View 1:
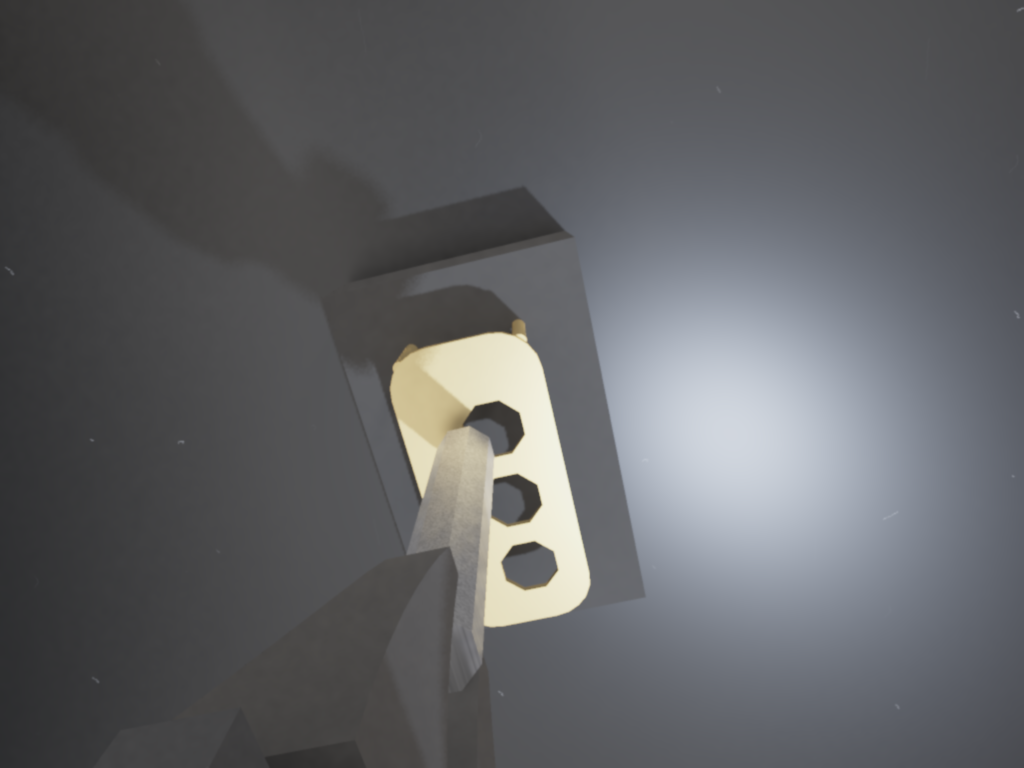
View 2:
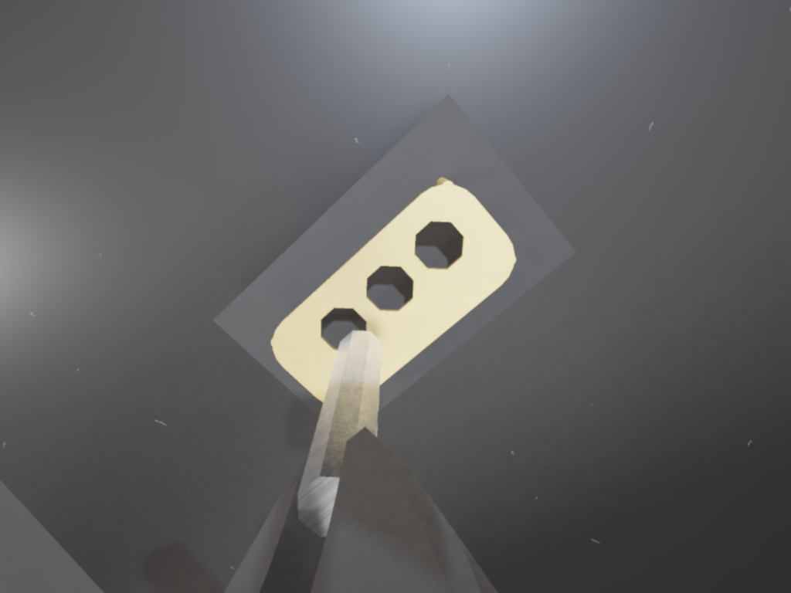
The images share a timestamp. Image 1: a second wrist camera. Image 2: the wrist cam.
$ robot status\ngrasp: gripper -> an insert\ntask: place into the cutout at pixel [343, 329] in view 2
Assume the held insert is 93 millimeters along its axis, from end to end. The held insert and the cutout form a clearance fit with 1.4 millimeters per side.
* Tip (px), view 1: (465, 453)
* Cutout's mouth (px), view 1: (493, 429)
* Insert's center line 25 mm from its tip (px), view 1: (459, 487)
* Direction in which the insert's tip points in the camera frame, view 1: [0.00, -0.30, 0.95]
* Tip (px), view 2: (361, 350)
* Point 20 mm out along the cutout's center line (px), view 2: (338, 347)
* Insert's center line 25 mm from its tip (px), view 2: (356, 376)
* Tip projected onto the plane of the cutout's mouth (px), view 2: (362, 341)
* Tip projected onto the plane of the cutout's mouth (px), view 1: (467, 441)
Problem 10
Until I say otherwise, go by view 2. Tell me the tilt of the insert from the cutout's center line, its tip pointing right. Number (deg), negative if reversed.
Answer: 0.0
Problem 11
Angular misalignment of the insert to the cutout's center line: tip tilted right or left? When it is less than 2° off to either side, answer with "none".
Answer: none
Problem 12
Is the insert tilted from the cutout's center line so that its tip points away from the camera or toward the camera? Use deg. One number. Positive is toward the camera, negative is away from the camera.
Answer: 0.0
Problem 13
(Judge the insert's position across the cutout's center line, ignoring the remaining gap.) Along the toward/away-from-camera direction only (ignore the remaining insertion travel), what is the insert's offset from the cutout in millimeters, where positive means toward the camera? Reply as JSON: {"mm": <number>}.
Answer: {"mm": -4}
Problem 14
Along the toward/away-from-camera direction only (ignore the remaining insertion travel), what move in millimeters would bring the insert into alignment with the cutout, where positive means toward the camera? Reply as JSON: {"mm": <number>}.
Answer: {"mm": 4}
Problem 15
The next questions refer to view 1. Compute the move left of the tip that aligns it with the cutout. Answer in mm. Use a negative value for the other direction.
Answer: -9
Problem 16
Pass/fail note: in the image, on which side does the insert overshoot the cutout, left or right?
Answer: Left
